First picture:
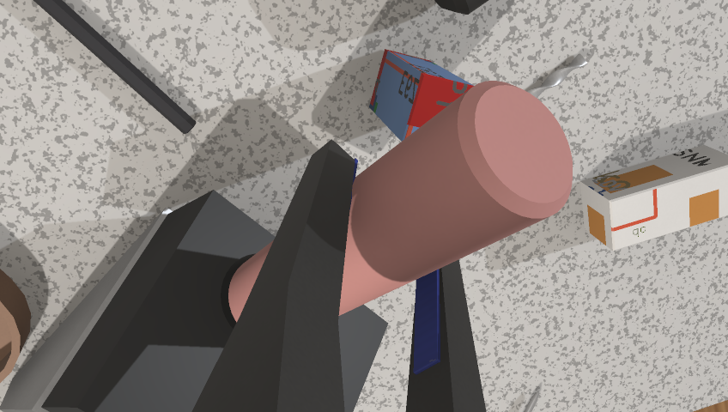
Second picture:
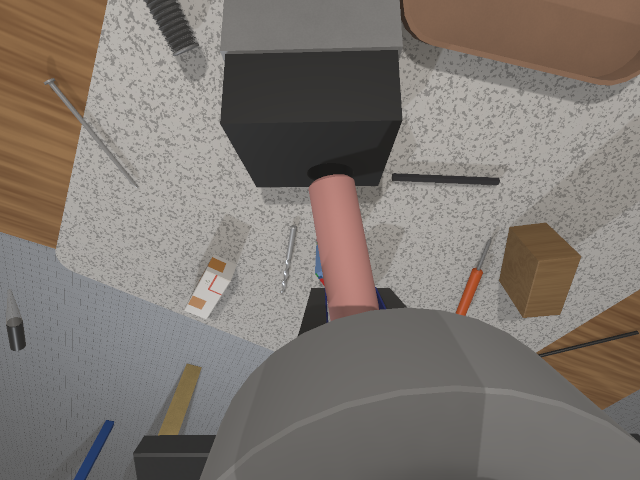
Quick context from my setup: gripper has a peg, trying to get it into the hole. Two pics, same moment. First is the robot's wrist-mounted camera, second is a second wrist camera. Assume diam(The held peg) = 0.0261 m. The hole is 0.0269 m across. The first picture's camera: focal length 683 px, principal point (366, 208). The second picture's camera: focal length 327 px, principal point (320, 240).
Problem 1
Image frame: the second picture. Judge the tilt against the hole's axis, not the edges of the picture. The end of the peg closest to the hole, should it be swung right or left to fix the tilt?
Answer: It should be swung right.
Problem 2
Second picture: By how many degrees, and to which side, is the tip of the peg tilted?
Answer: 9.2° to the left
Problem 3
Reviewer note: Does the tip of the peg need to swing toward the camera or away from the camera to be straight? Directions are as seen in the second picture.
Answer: The tip needs to swing 3.1° away from the camera.
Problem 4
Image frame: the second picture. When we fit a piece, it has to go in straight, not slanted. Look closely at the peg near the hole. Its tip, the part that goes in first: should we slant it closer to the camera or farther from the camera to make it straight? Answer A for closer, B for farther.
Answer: B
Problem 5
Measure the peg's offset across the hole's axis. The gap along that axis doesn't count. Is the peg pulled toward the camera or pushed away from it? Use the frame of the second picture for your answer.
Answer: pulled
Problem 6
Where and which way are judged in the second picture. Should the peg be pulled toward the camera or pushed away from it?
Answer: pushed
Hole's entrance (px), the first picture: (261, 297)
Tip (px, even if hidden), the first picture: (268, 300)
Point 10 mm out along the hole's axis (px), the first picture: (278, 293)
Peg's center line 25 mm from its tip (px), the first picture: (305, 277)
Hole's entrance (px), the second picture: (330, 173)
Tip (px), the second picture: (330, 182)
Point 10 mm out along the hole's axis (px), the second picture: (330, 190)
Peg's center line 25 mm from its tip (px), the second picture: (338, 225)
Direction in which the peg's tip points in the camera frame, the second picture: [-0.16, -0.97, 0.17]
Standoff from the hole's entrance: 6.1 mm
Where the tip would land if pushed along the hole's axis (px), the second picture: (330, 172)
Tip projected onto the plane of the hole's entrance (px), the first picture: (257, 302)
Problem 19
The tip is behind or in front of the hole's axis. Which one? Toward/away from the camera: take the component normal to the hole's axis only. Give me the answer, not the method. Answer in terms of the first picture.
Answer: In front
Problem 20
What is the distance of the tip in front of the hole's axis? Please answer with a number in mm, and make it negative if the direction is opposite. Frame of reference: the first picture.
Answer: 1.5
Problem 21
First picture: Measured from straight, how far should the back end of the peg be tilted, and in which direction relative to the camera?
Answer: 4.6°, away from the camera
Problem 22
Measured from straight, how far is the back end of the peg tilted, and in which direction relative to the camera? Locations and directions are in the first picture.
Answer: 4.6°, toward the camera
